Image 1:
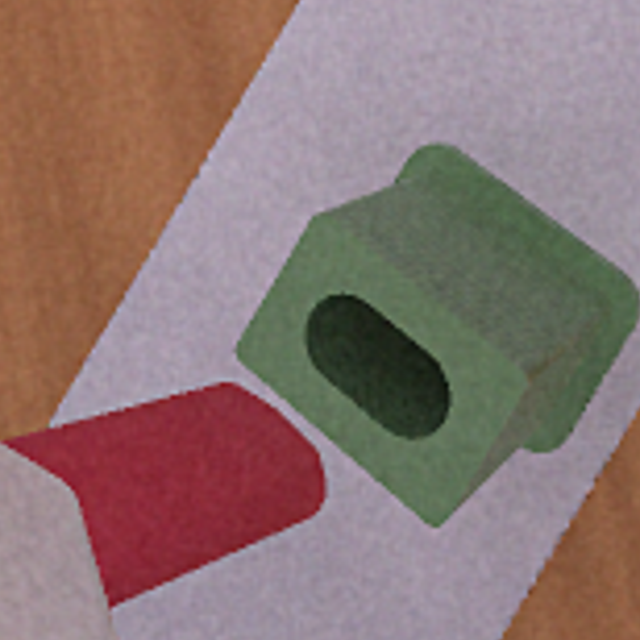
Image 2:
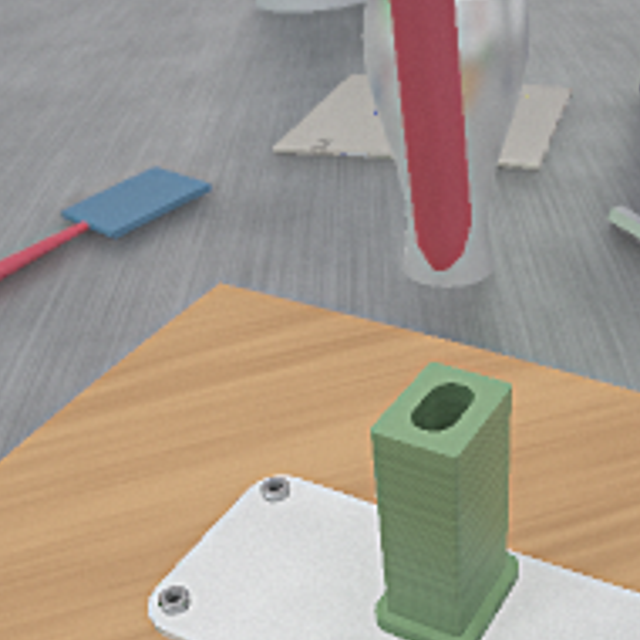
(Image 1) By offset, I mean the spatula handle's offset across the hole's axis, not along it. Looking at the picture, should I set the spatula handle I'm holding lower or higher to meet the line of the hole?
higher

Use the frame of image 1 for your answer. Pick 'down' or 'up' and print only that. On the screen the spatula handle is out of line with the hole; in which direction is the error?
down

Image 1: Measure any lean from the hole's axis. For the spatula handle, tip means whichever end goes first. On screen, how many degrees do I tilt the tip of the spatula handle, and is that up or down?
4°, up

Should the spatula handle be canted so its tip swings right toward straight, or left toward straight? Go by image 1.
Left

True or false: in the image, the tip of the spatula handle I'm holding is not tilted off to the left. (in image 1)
True

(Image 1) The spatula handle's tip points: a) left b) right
b
